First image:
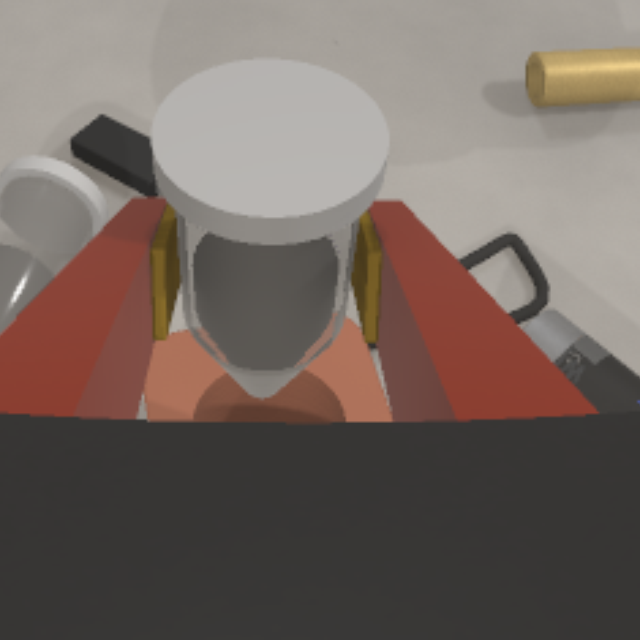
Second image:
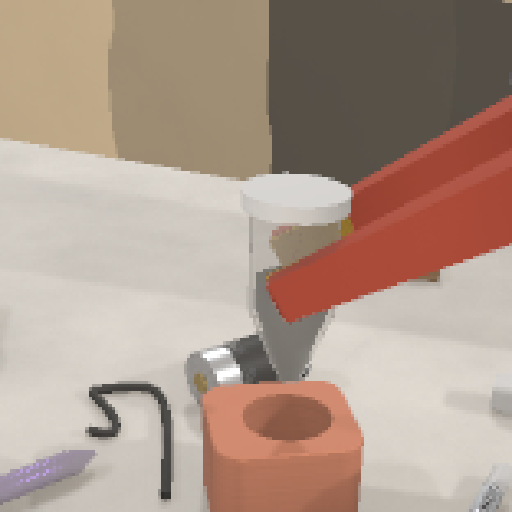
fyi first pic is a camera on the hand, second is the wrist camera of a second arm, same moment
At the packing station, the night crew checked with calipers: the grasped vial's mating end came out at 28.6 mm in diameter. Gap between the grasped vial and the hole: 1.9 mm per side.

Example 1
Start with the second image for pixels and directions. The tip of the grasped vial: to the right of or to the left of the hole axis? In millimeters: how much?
0 mm

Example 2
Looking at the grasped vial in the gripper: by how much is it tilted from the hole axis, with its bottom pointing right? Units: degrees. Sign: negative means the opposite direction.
0

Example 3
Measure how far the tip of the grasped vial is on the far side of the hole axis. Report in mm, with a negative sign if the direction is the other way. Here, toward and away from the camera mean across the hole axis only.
-2

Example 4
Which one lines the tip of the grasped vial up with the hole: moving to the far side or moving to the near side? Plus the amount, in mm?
Far side, 2 mm
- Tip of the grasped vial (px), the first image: [261, 383]
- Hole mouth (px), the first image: [269, 424]
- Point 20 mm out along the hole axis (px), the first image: [271, 372]
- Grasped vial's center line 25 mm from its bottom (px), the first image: [264, 305]
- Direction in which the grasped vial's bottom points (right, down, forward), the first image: [-0.02, 0.74, 0.67]
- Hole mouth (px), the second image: [287, 416]
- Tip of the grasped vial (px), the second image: [288, 379]
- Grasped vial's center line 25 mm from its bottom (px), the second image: [291, 312]
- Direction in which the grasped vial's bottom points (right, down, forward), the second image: [-0.07, 0.83, 0.55]
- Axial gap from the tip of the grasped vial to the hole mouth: 16 mm
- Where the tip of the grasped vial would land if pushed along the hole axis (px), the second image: [287, 419]
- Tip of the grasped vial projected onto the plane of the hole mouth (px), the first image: [261, 424]
